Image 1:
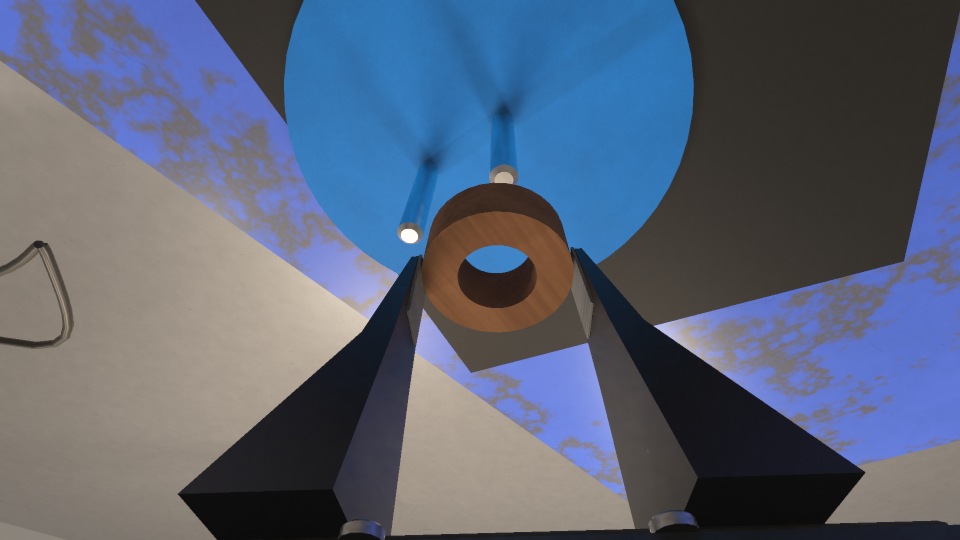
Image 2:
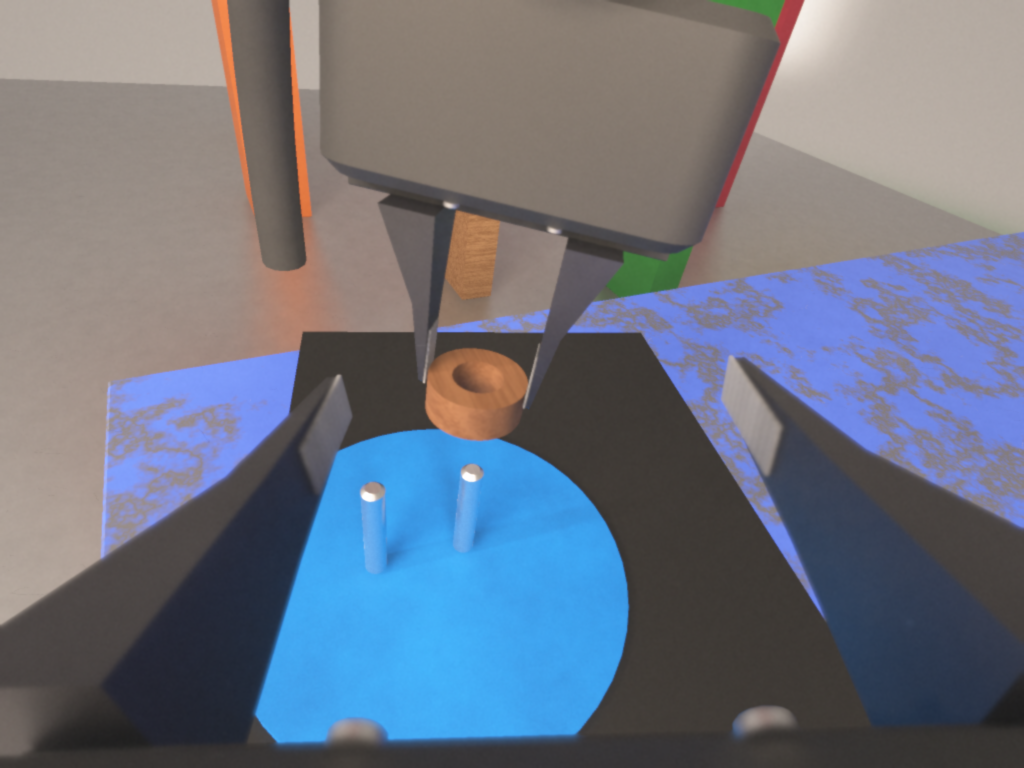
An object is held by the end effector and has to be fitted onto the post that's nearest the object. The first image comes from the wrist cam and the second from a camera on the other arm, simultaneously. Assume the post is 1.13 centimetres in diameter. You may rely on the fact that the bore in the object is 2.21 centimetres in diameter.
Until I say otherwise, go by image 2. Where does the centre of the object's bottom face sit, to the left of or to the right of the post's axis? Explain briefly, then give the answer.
Leading end at (473, 407), post at (472, 469)
Gap along the axis ≈ 41.0 mm
Pushed straight on, it lands at (466, 470)
Its miss has a component of 6.2 px left
Scale that way ≈ 2.06 px/mm
Offset = 6.2 / 2.06 = 3.0 mm
=> Left
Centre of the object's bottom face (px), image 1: (496, 244)
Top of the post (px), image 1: (503, 180)
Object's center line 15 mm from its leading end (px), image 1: (497, 273)
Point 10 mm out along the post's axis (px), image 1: (504, 192)
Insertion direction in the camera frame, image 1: [0.03, -0.63, 0.78]
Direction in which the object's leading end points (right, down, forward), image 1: [0.02, -0.60, 0.80]
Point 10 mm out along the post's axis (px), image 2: (474, 455)
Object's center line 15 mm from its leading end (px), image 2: (477, 380)
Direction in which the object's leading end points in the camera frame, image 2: [-0.16, 0.78, 0.61]
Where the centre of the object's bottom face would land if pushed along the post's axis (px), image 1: (496, 184)
